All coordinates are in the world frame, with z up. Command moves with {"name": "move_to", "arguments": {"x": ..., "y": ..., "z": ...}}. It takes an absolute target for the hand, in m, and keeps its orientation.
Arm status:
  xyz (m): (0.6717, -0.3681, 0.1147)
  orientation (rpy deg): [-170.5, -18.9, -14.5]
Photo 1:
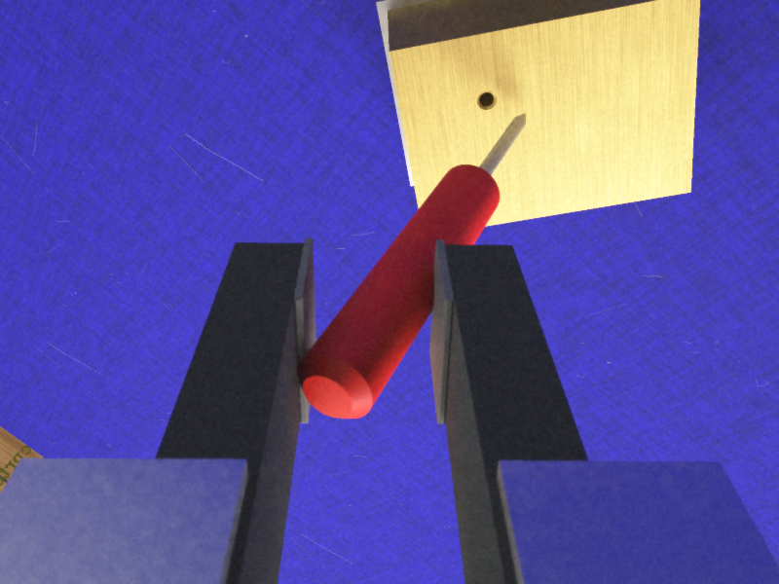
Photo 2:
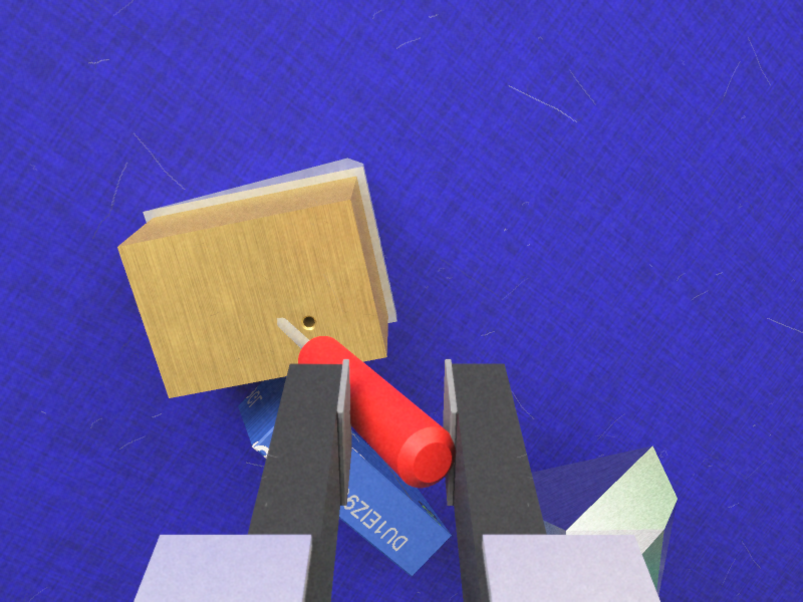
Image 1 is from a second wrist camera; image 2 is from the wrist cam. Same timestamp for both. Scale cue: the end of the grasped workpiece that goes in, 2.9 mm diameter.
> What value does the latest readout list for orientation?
[-170.5, -18.9, -14.5]

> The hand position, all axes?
(0.6717, -0.3681, 0.1147)

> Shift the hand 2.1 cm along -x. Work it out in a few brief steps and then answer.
Now at (0.6717, -0.3681, 0.1147)
Move by (-0.0210, 0.0000, 0.0000)
x: 0.6717 - 0.0210 = 0.6507
y: -0.3681 + 0.0000 = -0.3681
z: 0.1147 + 0.0000 = 0.1147
Final answer: {"name": "move_to", "arguments": {"x": 0.6507, "y": -0.3681, "z": 0.1147}}
